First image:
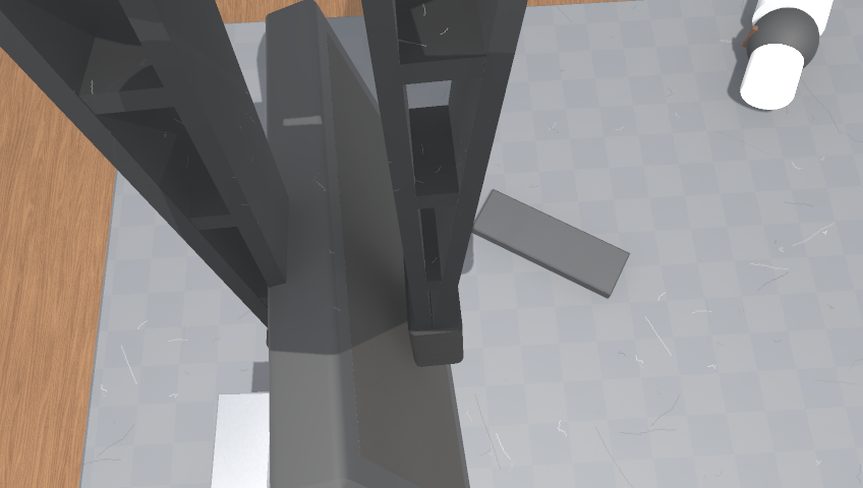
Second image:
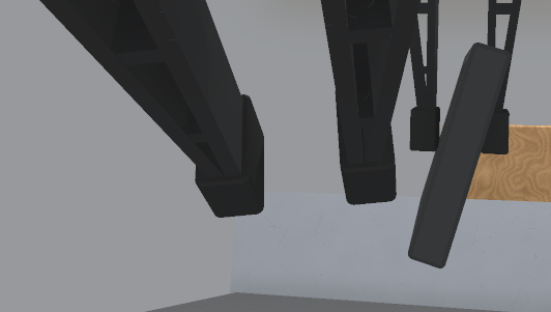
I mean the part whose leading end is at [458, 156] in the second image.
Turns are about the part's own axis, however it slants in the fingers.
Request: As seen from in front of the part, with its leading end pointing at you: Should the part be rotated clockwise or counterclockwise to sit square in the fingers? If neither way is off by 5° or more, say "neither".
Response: counterclockwise
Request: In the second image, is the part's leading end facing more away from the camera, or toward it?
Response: toward
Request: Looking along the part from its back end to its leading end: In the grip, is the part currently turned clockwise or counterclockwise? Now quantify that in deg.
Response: counterclockwise, 16°
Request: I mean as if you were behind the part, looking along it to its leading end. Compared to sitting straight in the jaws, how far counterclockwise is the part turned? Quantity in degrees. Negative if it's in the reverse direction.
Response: 16
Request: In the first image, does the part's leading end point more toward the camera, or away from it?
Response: away
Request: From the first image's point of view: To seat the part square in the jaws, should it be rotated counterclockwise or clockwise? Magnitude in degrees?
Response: clockwise, 16°
